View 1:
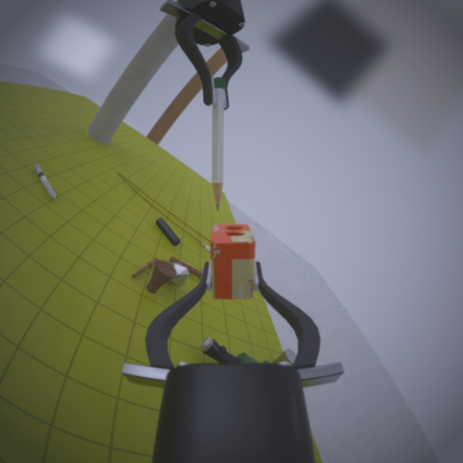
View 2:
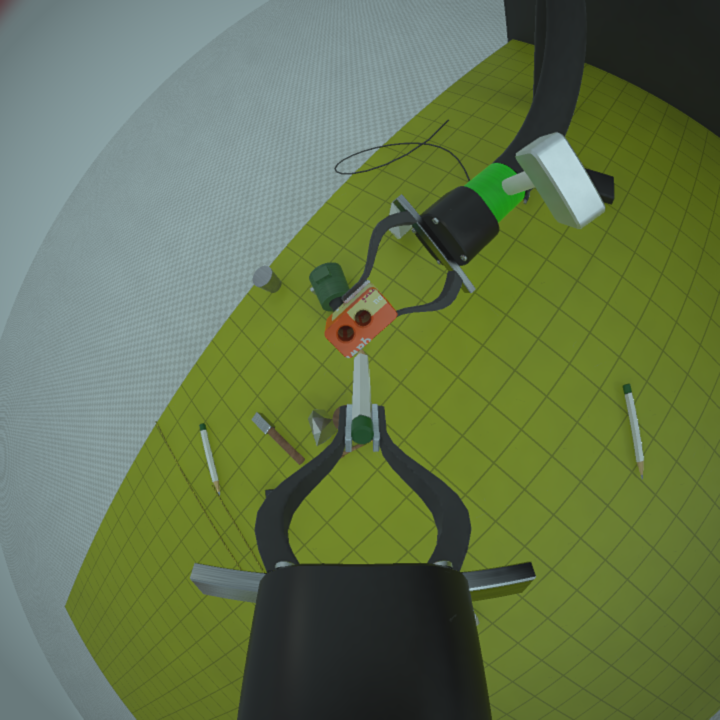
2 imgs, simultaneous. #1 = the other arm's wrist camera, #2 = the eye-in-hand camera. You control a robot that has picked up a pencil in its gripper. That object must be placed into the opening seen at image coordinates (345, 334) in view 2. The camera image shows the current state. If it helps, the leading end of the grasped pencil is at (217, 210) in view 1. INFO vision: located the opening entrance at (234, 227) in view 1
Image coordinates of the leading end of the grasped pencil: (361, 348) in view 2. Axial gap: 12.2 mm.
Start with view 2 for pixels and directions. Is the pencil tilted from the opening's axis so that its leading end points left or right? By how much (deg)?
4° right

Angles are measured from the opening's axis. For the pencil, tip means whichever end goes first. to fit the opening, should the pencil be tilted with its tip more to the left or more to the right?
left

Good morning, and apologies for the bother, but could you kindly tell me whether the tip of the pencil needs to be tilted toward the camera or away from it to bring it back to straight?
Away

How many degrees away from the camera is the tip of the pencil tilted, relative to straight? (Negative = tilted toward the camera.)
-2°

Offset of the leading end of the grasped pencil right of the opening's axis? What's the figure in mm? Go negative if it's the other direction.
8.6

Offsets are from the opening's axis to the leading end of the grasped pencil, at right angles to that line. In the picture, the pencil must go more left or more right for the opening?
More left

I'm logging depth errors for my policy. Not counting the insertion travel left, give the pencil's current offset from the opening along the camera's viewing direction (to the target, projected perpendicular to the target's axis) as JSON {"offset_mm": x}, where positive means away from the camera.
{"offset_mm": 7.6}

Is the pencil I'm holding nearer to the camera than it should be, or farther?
It's farther than it should be.
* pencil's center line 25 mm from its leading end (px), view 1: (217, 173)
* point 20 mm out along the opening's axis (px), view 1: (234, 198)
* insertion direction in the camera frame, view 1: [0.01, 0.97, 0.25]
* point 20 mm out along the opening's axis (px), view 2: (346, 343)
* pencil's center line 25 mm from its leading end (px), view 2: (361, 364)
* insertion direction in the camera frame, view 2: [-0.06, -0.34, 0.94]
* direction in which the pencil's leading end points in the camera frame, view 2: [0.00, -0.38, 0.93]
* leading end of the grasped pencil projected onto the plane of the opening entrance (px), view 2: (360, 343)
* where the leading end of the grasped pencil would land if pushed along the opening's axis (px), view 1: (218, 228)

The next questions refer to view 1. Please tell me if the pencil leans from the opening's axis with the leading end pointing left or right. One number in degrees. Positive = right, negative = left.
-1

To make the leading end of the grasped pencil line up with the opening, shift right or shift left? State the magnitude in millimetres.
11.2 mm right

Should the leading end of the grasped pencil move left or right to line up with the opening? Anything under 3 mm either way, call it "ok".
right
